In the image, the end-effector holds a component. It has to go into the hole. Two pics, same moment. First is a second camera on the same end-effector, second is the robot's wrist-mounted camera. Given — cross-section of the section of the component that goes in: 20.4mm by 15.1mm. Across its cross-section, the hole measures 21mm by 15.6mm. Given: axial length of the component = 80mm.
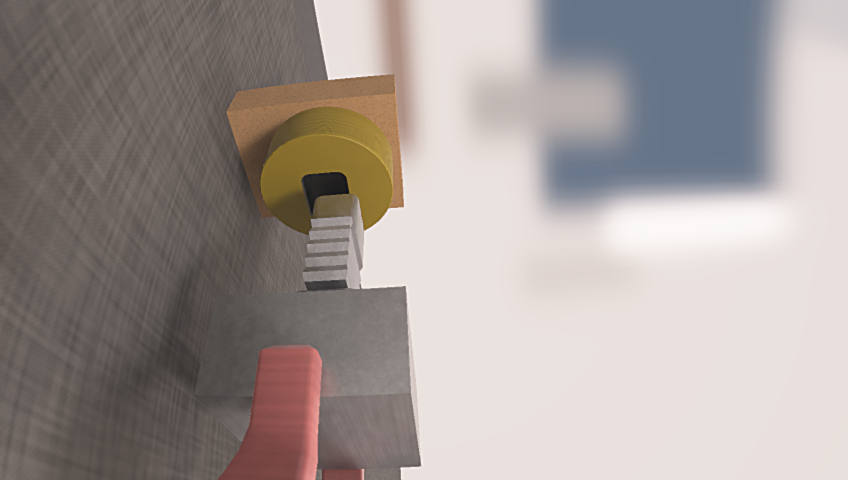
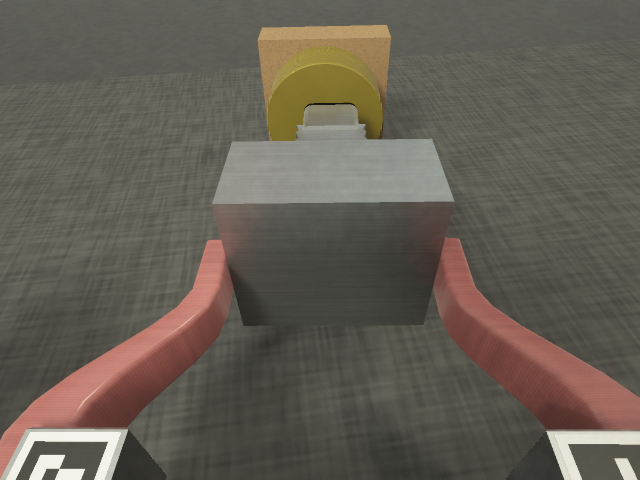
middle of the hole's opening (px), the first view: (327, 196)
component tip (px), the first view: (340, 215)
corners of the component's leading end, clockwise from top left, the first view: (315, 196), (357, 193), (364, 234), (325, 236)
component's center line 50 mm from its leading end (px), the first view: (329, 339)
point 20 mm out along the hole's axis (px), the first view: (322, 235)
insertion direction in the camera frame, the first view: [-0.06, -0.72, 0.69]
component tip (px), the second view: (330, 122)
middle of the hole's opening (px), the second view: (330, 121)
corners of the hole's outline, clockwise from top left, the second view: (304, 104), (356, 103), (354, 138), (306, 138)
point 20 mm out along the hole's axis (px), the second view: (330, 146)
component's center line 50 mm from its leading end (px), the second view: (331, 200)
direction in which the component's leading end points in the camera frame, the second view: [0.01, -0.69, 0.73]
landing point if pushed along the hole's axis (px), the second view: (330, 109)
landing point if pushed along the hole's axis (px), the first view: (342, 195)

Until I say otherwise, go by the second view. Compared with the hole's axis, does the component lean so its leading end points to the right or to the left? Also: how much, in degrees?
0°

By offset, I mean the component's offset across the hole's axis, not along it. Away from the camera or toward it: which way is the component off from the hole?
toward

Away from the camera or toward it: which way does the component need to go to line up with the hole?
away

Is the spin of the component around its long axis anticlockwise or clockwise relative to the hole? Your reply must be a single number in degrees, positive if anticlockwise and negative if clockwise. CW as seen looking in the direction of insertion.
0

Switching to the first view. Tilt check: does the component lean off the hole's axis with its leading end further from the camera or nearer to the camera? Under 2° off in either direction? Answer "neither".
neither
